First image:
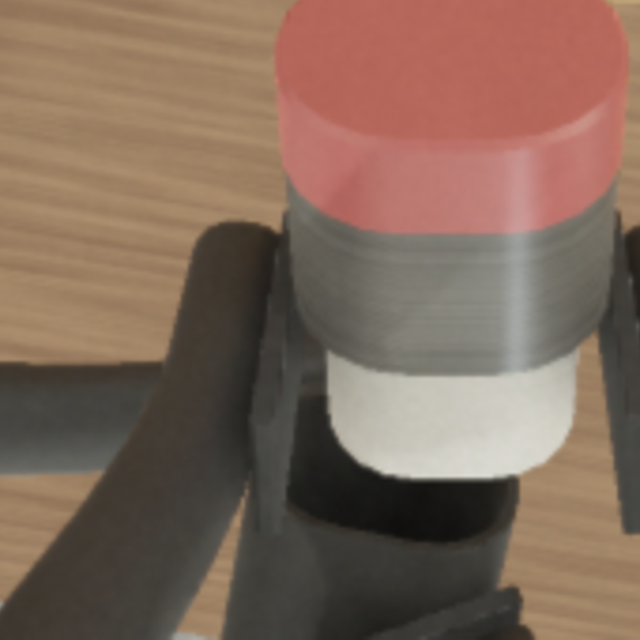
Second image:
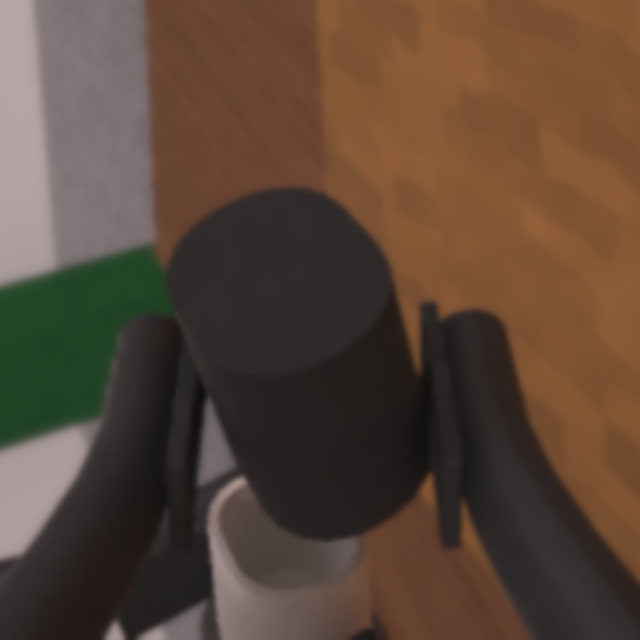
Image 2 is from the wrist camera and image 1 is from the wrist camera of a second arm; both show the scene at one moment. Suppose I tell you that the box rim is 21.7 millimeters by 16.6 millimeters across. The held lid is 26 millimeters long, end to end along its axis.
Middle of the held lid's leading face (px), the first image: [388, 464]
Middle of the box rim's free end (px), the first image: [451, 393]
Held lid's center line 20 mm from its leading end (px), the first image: [354, 629]
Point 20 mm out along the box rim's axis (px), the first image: [451, 530]
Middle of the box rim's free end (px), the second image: [286, 528]
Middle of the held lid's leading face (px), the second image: [329, 437]
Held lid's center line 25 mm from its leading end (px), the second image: [278, 283]
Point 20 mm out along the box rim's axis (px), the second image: [275, 383]
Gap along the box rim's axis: 16 mm
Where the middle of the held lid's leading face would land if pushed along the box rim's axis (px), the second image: [336, 551]
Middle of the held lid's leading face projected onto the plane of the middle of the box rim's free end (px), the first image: [384, 356]

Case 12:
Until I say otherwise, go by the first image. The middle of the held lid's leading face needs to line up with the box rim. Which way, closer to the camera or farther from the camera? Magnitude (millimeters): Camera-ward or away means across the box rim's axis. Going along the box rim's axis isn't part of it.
Closer, 4 mm

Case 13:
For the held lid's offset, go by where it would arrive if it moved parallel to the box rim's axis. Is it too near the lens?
No

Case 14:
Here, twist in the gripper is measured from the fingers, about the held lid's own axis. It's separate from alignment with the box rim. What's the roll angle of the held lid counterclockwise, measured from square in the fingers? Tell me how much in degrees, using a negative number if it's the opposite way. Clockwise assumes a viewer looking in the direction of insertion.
+29

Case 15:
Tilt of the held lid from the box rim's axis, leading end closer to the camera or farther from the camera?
Farther

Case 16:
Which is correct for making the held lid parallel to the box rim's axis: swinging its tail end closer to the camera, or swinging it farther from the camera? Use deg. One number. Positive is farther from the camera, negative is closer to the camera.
+14

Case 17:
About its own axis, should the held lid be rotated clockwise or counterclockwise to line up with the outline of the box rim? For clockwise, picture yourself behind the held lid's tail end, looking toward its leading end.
Clockwise

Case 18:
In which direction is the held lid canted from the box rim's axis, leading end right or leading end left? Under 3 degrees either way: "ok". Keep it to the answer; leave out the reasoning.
Right

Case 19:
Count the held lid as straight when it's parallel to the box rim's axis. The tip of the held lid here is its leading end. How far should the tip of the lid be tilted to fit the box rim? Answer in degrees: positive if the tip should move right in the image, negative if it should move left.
-11°

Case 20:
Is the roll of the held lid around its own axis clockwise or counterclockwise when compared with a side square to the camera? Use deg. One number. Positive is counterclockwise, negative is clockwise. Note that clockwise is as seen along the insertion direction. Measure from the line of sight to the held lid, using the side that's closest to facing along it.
-2

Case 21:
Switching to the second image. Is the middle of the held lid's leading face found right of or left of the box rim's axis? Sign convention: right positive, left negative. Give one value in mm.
+6

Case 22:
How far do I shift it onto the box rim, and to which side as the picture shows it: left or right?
6 mm to the left
